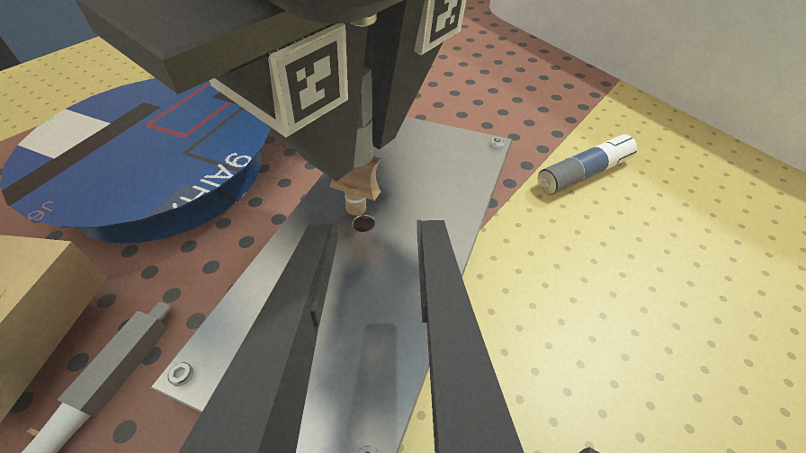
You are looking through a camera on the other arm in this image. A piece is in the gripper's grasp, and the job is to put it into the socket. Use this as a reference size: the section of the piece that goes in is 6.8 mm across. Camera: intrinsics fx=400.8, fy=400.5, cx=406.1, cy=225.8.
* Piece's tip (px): (356, 208)
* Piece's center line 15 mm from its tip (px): (354, 173)
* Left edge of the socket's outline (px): (352, 224)
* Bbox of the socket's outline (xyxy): [352, 215, 374, 231]
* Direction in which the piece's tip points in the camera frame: [-0.04, 0.71, 0.71]
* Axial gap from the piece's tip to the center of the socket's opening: 4 mm
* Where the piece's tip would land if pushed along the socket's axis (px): (357, 216)
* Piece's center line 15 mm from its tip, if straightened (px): (351, 175)
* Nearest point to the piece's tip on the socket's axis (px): (362, 215)
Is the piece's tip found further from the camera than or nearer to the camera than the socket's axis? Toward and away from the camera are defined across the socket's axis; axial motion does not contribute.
Further
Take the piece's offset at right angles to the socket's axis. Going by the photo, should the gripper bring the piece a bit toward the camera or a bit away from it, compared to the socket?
A bit toward the camera, 4 mm.
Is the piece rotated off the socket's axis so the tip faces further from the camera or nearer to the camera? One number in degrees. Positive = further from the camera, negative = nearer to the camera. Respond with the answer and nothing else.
-3
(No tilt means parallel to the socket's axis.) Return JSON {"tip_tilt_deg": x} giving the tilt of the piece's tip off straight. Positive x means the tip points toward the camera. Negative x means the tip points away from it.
{"tip_tilt_deg": 3}
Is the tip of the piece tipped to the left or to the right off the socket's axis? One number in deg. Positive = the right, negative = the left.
-4
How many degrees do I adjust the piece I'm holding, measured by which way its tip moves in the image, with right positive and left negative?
4°
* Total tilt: 5°
